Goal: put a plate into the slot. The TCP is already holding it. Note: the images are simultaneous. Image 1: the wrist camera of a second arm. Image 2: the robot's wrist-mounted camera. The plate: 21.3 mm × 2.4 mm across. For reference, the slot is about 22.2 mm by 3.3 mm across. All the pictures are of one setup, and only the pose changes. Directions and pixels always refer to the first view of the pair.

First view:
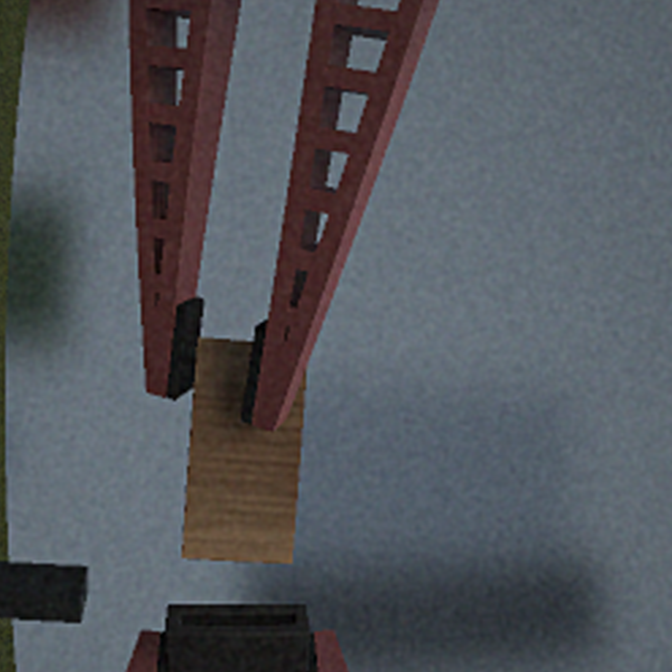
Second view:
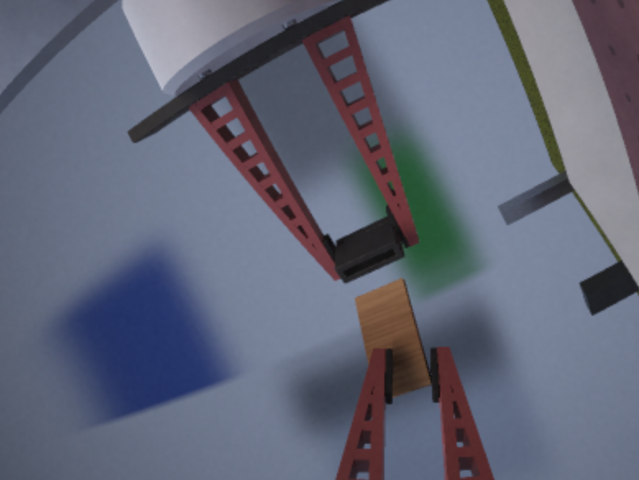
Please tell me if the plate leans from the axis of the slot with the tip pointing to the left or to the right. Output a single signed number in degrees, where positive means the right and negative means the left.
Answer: -4.2
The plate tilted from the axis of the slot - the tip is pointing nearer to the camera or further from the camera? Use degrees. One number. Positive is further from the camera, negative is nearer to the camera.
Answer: -27.8
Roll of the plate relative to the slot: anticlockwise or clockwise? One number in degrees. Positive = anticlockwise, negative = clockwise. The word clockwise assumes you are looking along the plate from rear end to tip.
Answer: 5.0
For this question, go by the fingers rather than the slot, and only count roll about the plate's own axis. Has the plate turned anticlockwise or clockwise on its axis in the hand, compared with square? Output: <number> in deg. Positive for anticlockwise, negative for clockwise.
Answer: 23.8
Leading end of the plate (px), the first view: (236, 560)
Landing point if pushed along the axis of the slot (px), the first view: (236, 594)
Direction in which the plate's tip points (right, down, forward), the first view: [-0.07, 1.00, -0.04]

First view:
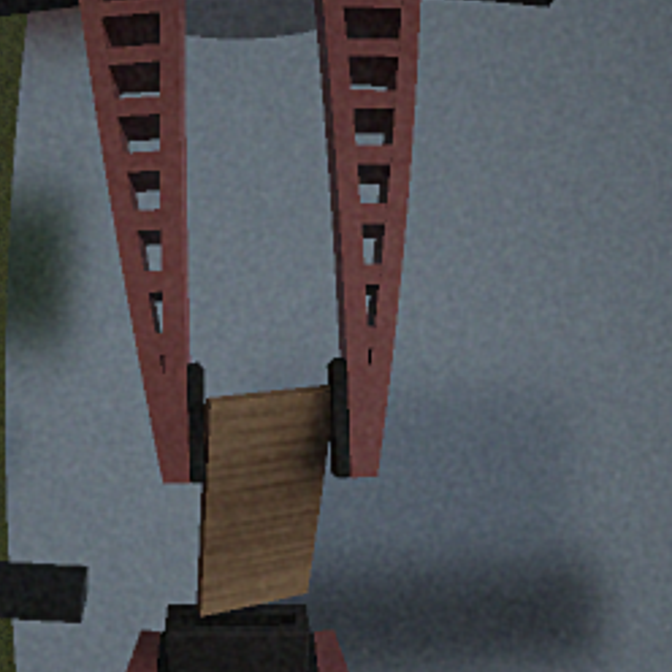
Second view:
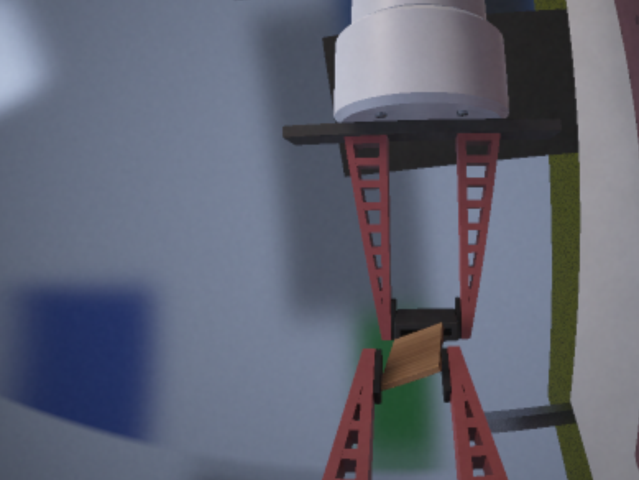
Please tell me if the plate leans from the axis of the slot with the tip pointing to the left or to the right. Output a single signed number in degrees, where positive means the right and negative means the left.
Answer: -3.5
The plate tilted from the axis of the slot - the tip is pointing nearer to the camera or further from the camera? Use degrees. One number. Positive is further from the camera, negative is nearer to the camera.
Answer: -1.4
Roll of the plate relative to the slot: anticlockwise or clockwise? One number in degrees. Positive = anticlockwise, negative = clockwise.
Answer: 21.7
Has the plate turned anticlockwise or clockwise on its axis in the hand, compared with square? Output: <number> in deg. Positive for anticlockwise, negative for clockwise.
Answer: 21.8
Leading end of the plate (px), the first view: (253, 601)
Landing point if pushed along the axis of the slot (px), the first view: (252, 625)
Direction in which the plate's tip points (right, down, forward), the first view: [-0.06, 0.91, 0.41]
